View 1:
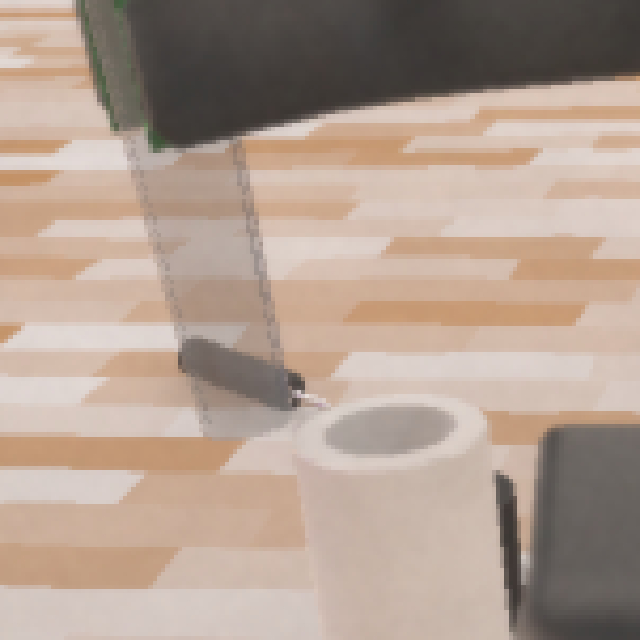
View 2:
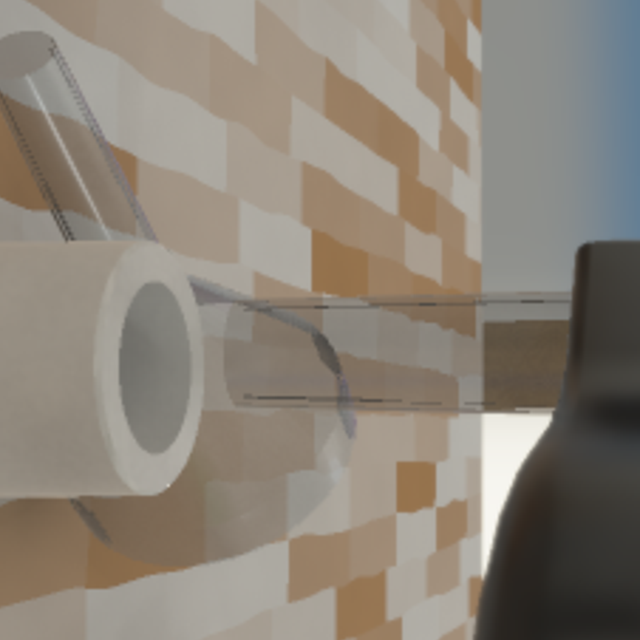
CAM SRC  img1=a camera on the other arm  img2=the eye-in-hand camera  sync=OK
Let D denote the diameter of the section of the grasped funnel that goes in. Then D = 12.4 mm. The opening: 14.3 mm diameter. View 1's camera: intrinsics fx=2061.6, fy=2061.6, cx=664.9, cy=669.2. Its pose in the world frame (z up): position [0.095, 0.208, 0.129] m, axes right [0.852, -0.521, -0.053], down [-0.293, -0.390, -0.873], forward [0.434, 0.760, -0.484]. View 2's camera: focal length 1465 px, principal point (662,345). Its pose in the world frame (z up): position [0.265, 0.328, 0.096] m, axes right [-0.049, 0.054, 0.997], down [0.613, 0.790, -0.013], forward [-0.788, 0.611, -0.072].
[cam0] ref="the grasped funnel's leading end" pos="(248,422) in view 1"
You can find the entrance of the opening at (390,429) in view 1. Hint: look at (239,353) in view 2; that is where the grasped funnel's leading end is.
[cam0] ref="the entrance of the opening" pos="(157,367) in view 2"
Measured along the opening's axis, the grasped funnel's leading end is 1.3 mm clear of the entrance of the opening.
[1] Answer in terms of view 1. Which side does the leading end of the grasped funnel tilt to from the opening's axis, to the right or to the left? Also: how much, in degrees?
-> right, 4 deg
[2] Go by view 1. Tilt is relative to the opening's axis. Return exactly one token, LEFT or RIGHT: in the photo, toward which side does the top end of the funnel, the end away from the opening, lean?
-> LEFT
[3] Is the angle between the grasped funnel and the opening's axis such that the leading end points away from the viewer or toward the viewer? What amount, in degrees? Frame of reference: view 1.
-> toward, 2 deg
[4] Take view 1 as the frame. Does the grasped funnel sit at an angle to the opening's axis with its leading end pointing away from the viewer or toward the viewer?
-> toward
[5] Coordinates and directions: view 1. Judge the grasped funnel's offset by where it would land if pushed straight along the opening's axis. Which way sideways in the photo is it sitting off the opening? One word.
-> left
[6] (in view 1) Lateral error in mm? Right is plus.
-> -15 mm
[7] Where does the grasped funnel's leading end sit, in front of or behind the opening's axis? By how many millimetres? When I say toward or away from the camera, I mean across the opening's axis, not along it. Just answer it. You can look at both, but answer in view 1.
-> behind, 4 mm
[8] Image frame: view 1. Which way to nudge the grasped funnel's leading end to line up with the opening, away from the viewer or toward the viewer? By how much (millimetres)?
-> toward, 4 mm
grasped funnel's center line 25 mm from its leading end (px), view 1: (195,193)
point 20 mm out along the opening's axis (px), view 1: (367,247)
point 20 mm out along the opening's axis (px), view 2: (396,364)
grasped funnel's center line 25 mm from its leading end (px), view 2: (508,353)
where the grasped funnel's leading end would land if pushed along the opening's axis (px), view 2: (225,353)
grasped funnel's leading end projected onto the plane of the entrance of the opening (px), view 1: (250,434)
